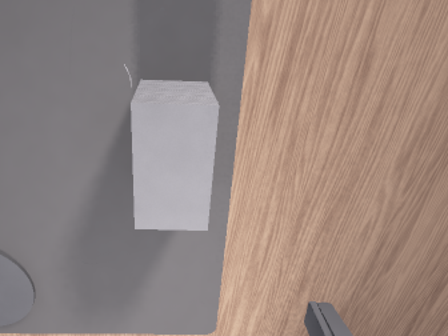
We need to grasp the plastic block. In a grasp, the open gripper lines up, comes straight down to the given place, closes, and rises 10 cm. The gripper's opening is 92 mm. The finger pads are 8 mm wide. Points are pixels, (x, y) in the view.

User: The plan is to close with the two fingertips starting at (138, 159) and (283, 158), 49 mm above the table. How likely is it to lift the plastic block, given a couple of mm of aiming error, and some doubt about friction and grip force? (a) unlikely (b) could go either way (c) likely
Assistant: b
